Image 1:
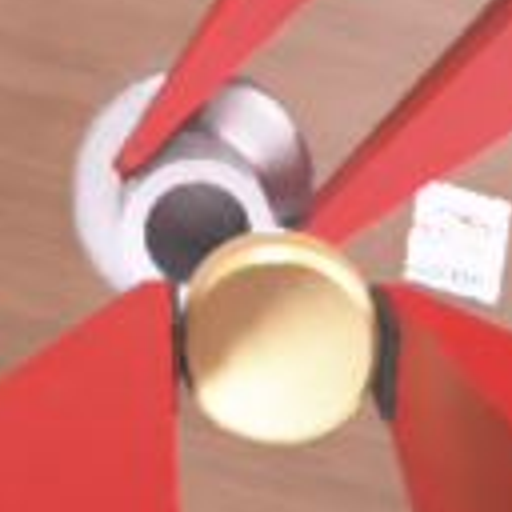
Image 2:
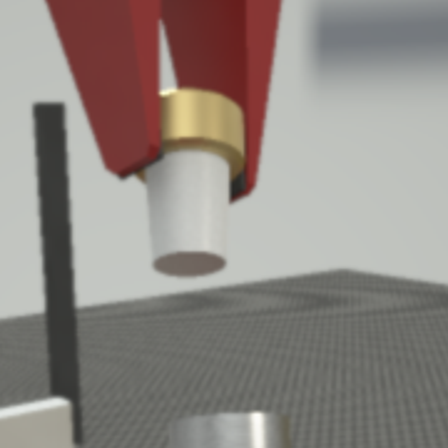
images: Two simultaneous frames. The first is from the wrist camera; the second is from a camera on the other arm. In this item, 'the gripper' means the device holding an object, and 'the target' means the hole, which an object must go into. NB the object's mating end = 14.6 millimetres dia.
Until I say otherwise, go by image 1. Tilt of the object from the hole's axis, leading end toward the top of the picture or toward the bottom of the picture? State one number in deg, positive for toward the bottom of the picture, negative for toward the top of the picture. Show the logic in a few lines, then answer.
Leading end at (272,280)
20 mm back along its center line: (276,326)
If it were straight, that would be at (287,323)
The difference has a component of 3.8 px toward the bottom of the picture
At about 9.24 px/mm, that's 3.8 / 9.24 = 0.4 mm
Its tail end leans asin(0.4 / 20) = 1° that way, so its leading end points toward the top of the picture
Answer: -1
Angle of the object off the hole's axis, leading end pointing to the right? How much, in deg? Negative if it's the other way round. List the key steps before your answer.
Leading end at (272,280)
20 mm back along its center line: (276,326)
If it were straight, that would be at (287,323)
The difference has a component of 10.6 px to the left
At about 9.5 px/mm, that's 10.6 / 9.5 = 1.1 mm
Its tail end leans asin(1.1 / 20) = 3° that way, so its leading end points to the right
Answer: 3
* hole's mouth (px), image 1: (197,234)
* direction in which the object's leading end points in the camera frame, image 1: [0.08, -0.16, 0.98]
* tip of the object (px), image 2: (189,264)
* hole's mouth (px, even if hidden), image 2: (228,421)
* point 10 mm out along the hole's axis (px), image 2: (226,365)
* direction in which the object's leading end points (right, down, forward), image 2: [0.01, 0.98, -0.22]
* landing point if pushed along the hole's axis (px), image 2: (196,418)
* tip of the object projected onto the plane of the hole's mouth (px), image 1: (258,236)
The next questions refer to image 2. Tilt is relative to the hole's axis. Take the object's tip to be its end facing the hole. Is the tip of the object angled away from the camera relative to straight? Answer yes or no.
no
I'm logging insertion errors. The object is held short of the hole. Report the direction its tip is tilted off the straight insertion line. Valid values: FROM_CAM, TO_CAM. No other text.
TO_CAM
